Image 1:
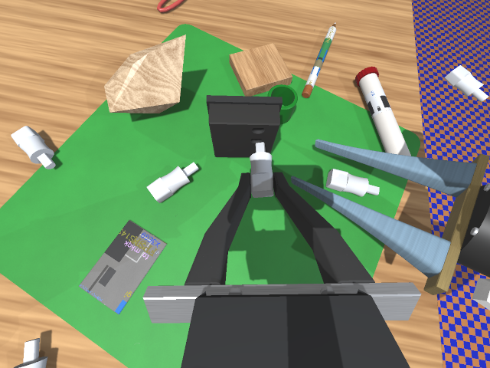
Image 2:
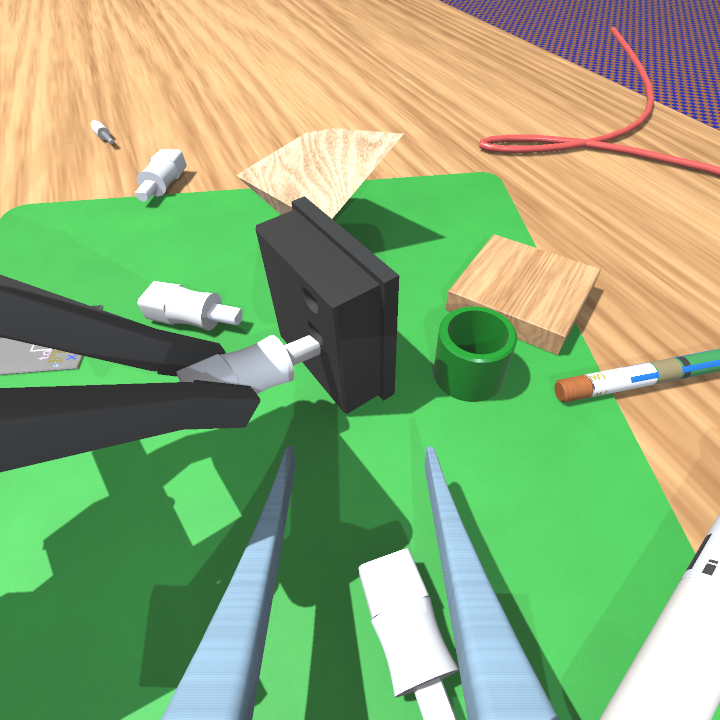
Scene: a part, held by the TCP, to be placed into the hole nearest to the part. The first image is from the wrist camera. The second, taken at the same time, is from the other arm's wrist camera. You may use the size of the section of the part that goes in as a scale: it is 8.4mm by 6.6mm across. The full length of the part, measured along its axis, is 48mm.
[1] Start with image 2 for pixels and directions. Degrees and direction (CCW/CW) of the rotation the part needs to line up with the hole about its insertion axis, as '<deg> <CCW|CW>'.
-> 13 CW
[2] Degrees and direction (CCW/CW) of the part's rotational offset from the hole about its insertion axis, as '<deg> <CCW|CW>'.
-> 13 CCW
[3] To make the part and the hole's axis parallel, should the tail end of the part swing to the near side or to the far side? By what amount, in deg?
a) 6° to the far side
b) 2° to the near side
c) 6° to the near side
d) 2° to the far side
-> a
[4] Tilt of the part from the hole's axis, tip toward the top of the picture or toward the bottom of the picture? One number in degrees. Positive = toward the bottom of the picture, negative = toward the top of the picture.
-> 5
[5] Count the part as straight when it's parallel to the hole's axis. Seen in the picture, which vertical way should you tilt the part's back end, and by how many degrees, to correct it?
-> Down, 5°
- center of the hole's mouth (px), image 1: (256, 140)
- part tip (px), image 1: (260, 144)
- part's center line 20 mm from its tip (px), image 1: (261, 163)
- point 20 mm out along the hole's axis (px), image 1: (256, 161)
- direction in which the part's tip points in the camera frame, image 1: [-0.01, -0.90, 0.44]
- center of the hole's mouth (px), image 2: (315, 332)
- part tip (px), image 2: (315, 344)
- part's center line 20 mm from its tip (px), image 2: (266, 364)
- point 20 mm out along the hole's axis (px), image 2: (268, 357)
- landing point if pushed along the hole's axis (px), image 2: (320, 341)
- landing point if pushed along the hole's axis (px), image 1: (260, 141)
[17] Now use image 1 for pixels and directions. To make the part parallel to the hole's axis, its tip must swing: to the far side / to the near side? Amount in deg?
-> 7° to the near side
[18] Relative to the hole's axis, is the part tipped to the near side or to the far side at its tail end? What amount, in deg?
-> 7° to the near side
